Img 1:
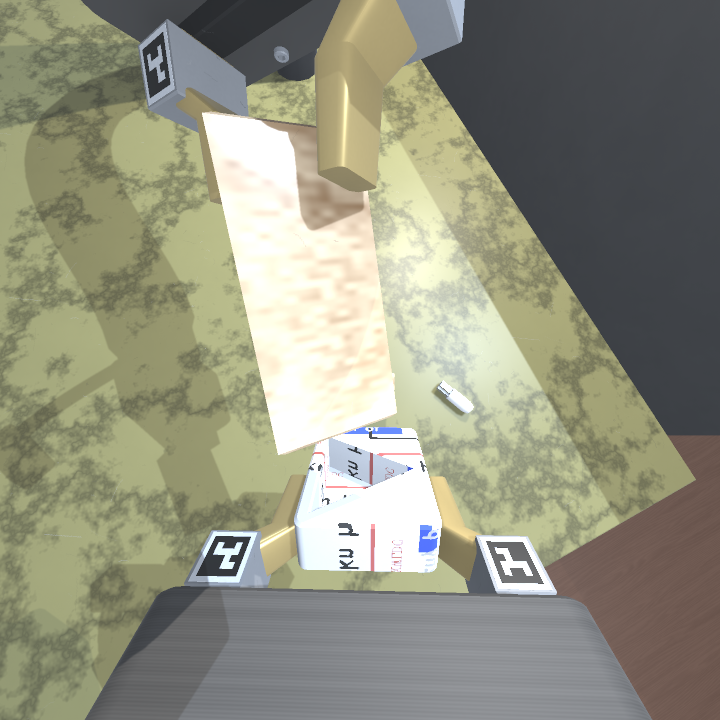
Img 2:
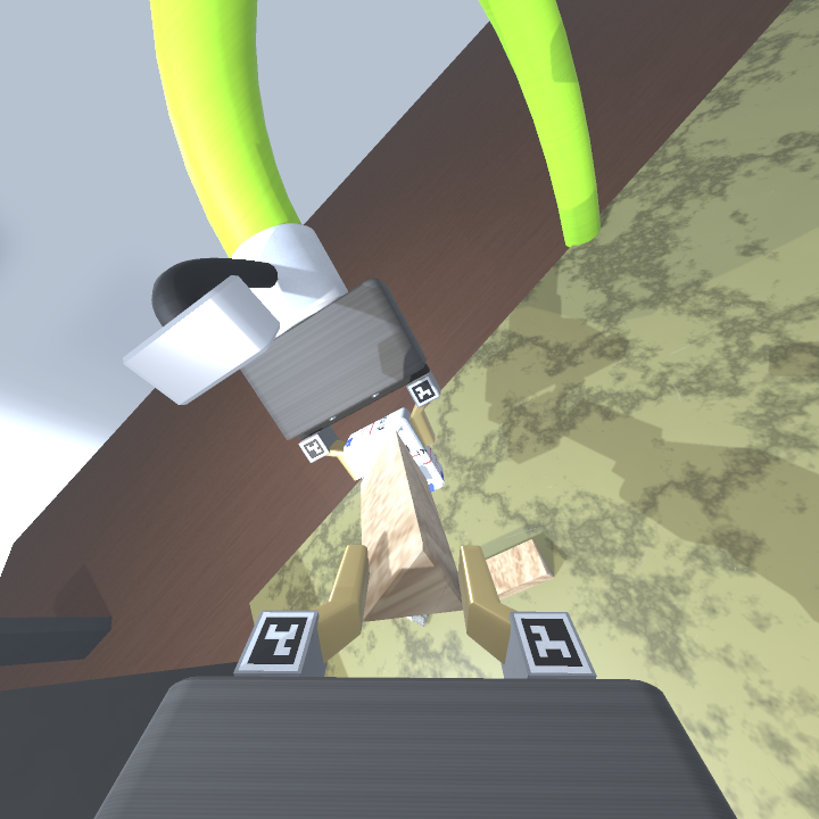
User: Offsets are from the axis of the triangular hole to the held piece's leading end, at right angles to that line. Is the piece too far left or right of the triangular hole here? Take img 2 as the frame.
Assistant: left

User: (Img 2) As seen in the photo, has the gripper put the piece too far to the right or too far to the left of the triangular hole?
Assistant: It has put it too far to the left.

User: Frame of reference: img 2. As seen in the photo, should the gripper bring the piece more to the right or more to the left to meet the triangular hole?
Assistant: It should bring it more to the right.

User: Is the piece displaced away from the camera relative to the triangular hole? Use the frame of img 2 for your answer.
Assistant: No

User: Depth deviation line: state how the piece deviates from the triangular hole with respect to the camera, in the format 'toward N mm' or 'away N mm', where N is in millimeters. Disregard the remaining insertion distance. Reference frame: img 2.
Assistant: toward 15.7 mm

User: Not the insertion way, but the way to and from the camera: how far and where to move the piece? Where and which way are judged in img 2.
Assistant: 15.7 mm farther from the camera

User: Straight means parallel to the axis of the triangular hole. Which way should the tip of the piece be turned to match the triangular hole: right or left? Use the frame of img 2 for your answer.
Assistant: Right

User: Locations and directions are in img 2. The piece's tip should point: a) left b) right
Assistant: b
